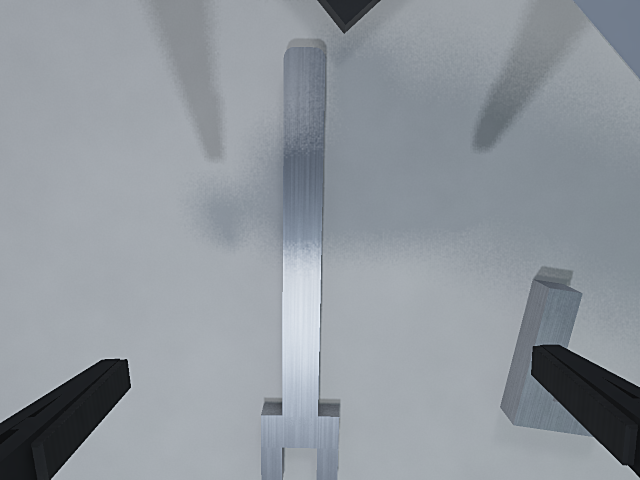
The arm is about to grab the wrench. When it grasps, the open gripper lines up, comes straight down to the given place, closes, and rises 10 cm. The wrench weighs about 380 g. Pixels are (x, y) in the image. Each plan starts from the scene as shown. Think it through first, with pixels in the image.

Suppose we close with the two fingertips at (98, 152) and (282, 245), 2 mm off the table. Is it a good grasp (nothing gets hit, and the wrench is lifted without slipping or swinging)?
Way in: a finger hits the wrench at (287, 243).
Answer: No.

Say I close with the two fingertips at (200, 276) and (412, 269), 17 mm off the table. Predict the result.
Way in: clear.
Between the pads: nothing. They close 6 mm short of it.
Answer: The fingers miss it, and close on air.
